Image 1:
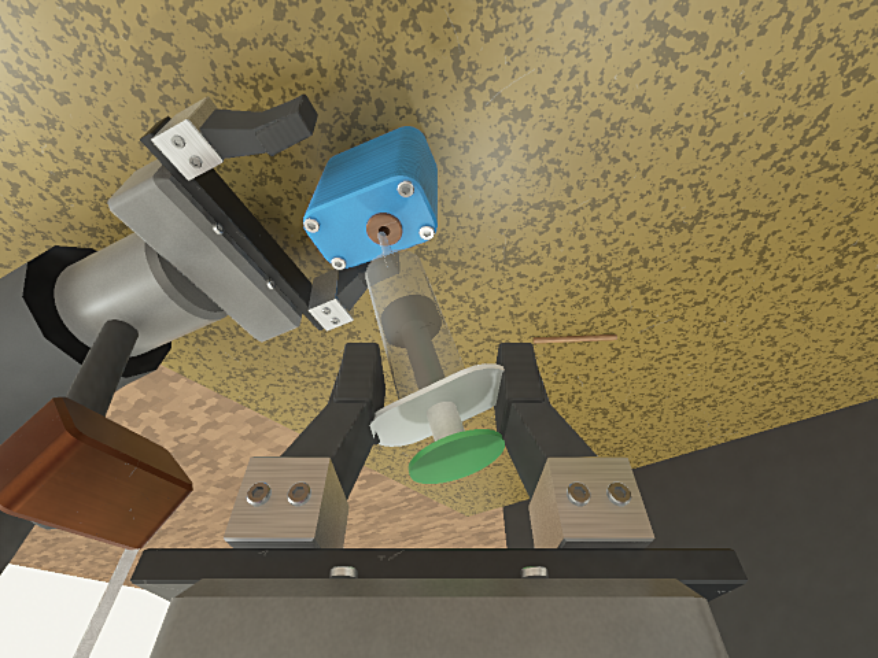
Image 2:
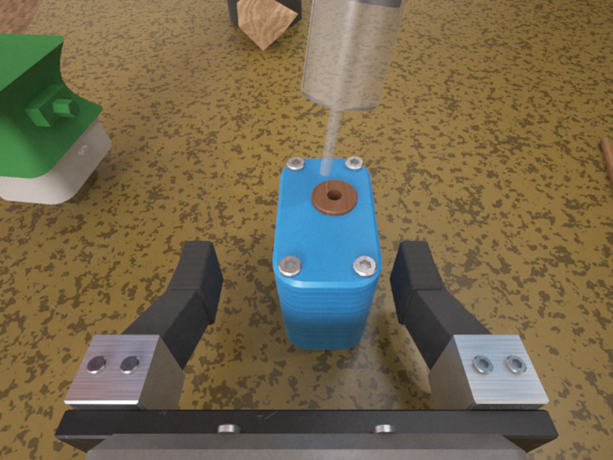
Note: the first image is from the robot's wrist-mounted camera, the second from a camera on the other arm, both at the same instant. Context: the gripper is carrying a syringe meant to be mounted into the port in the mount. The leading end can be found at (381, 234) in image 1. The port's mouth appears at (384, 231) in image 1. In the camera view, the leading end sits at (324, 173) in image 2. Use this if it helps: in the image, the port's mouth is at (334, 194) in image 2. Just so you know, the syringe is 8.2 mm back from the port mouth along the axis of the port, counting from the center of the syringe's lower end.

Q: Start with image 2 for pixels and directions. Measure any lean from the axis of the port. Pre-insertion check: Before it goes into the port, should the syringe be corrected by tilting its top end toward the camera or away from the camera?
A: Its top end should be tilted 15° toward the camera.

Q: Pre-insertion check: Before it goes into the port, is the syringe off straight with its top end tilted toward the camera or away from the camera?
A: Its top end is tilted 15° away from the camera.

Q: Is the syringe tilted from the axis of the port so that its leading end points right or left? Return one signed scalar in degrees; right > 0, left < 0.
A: -9

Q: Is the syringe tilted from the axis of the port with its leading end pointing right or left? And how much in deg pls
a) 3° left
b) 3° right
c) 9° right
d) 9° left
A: d

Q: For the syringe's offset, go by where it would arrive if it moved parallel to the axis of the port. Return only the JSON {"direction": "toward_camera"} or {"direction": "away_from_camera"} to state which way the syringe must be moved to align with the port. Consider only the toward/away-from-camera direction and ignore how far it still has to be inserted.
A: {"direction": "toward_camera"}
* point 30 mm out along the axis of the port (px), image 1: (376, 276)
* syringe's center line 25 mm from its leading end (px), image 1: (395, 275)
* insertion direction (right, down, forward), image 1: [0.00, -0.72, 0.70]
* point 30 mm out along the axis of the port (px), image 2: (339, 113)
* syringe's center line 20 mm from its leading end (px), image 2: (337, 109)
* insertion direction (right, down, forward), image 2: [0.03, 0.61, 0.79]
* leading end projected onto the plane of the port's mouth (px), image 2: (324, 192)
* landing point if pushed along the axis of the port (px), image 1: (383, 223)

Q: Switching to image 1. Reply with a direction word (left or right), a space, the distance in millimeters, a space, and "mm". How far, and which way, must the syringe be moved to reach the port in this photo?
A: right 0.8 mm

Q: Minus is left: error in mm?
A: -0.8 mm
